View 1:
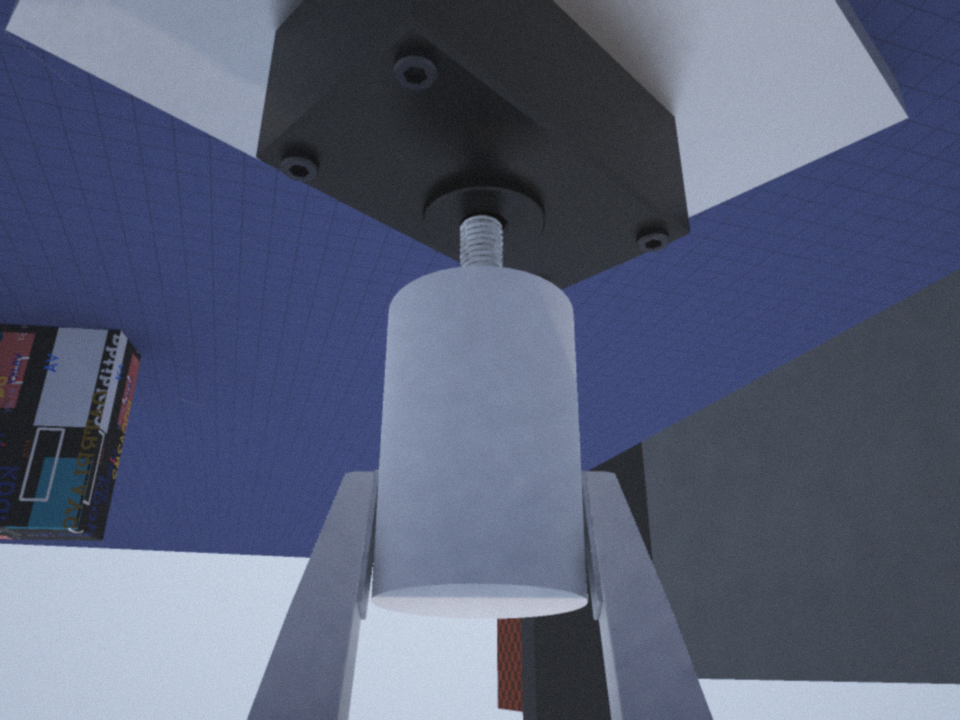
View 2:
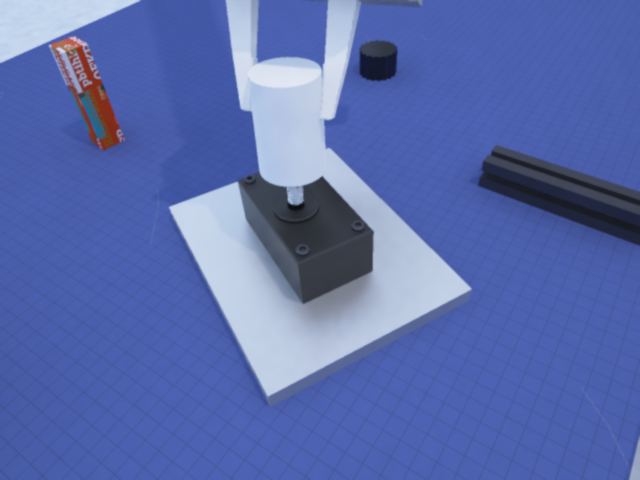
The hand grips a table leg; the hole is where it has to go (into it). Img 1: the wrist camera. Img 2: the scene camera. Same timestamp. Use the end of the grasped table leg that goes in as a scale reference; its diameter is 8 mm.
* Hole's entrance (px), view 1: [483, 226]
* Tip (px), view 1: [481, 227]
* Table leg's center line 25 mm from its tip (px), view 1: [480, 344]
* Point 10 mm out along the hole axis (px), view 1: [483, 271]
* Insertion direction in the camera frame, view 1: [0.00, -0.92, 0.40]
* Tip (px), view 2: [295, 200]
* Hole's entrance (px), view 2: [296, 204]
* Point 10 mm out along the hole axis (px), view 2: [294, 189]
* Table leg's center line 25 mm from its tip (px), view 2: [292, 158]
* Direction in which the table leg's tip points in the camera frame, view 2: [0.03, 0.76, 0.65]
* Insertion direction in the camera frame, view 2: [0.05, 0.71, 0.71]
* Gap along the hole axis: 1.4 mm
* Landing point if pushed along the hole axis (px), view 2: [296, 202]
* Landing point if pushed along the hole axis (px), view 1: [481, 221]

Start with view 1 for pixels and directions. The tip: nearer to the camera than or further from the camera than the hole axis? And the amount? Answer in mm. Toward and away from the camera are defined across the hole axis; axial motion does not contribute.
1.6 mm nearer

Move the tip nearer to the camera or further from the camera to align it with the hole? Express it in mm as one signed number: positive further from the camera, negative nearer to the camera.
1.6

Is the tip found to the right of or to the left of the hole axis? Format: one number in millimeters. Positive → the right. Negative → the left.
-0.4

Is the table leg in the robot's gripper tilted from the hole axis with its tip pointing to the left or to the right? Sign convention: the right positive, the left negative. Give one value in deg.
0

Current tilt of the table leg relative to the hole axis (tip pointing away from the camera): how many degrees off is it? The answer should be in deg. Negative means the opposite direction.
4
